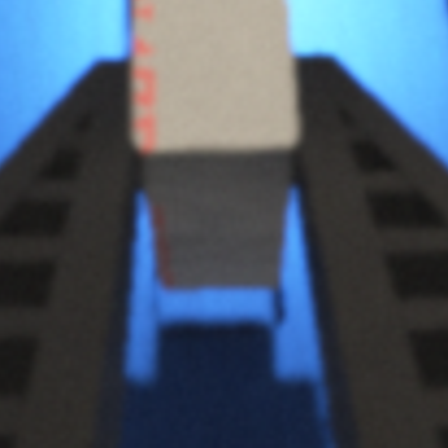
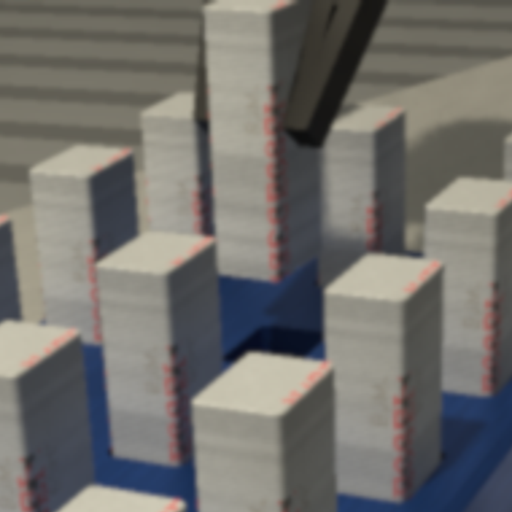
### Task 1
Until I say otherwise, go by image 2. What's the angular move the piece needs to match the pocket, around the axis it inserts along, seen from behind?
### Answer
3 degrees counterclockwise

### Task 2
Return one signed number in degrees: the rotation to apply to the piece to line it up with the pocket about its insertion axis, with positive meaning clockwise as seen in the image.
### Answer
-3

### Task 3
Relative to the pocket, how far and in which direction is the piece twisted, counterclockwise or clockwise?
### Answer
It's twisted 3° clockwise.
